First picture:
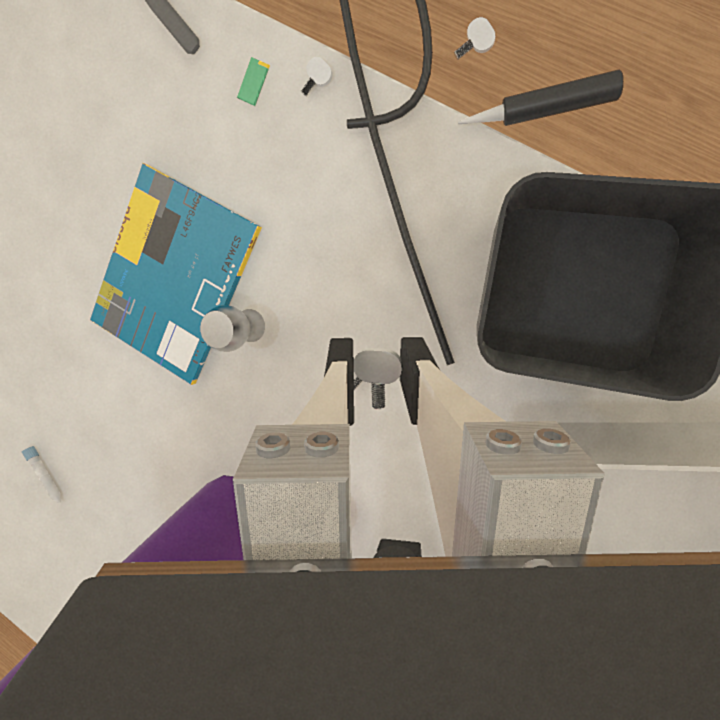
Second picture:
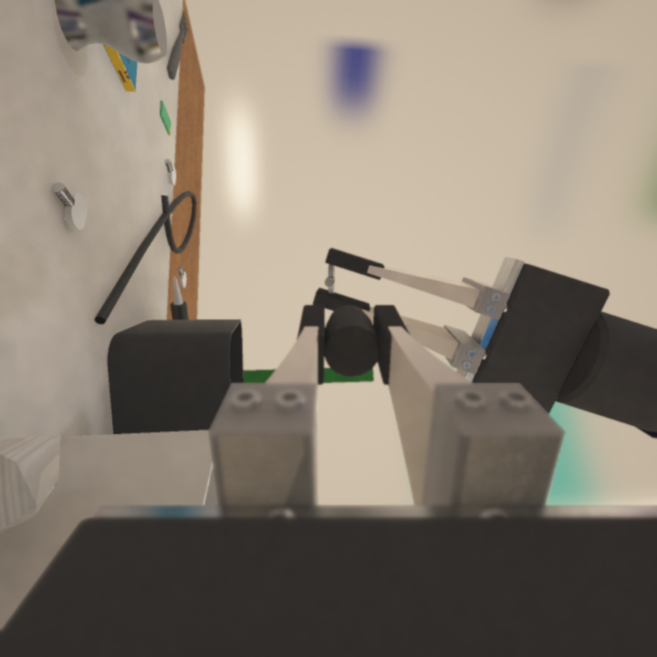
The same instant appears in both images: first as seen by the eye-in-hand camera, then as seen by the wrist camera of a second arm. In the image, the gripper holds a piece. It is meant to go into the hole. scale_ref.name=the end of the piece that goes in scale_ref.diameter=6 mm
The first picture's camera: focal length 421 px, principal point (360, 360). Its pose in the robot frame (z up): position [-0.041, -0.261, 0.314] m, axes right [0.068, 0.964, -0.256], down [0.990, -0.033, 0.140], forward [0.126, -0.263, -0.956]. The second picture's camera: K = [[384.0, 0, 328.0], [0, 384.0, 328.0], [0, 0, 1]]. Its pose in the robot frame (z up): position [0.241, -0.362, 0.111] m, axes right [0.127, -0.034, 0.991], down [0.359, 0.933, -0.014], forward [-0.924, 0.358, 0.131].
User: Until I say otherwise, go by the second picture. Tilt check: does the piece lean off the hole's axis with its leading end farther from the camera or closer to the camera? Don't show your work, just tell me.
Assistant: Closer
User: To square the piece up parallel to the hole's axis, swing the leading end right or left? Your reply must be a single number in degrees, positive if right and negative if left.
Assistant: 5
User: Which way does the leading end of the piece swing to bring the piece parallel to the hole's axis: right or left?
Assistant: Right
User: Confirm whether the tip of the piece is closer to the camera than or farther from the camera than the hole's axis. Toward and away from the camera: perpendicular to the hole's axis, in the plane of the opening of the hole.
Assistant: Closer
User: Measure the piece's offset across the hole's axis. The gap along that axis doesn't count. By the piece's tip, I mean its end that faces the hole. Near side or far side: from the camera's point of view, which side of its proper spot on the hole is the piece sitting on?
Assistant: Near side
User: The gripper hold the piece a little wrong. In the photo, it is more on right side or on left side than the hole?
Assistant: Left side
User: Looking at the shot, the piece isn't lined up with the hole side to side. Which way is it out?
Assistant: Left
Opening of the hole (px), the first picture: (394, 560)
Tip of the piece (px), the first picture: (378, 406)
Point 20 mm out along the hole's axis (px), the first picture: (390, 521)
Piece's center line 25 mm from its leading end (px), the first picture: (377, 351)
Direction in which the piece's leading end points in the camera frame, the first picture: [0.03, 0.93, 0.35]
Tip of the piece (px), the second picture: (328, 282)
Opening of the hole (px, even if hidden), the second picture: (348, 324)
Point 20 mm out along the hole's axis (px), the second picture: (346, 311)
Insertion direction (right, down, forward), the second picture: [0.00, 0.36, -0.93]
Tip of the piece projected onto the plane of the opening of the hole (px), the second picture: (329, 318)
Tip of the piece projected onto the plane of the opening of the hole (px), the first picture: (391, 545)
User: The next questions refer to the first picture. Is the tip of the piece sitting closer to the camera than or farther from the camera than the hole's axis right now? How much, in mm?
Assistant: Farther, 9.6 mm
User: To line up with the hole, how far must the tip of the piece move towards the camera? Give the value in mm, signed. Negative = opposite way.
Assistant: 9.6
